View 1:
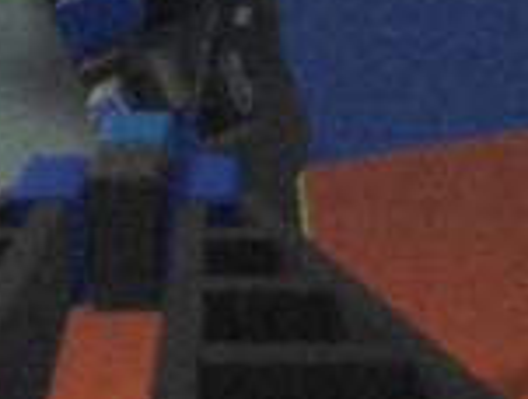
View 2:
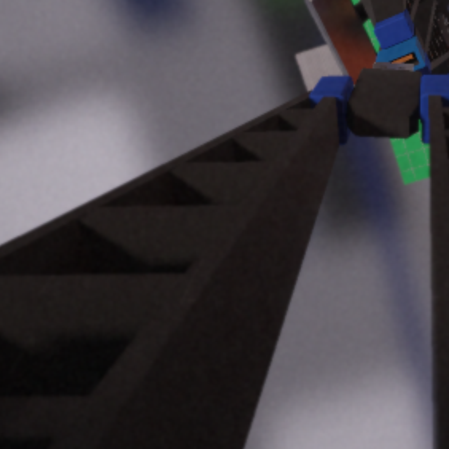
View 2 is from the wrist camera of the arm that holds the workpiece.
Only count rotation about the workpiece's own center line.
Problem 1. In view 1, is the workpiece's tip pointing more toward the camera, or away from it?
Toward
